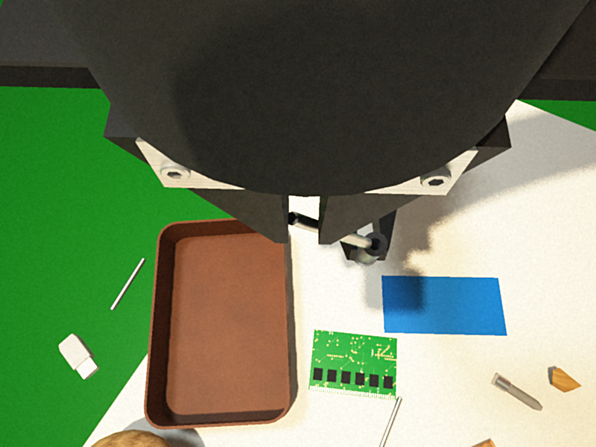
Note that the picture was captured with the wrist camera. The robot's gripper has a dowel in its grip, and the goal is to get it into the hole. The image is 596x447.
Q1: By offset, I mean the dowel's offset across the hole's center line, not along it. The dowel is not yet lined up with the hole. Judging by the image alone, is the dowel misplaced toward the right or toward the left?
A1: Toward the left
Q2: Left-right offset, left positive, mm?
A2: 4.1 mm
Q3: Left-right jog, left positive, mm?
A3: -4.1 mm
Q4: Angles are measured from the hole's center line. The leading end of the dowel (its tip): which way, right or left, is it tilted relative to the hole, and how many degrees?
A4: Right, 33°
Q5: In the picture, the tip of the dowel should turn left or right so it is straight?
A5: left
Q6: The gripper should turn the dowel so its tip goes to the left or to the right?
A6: So the tip goes to the left.
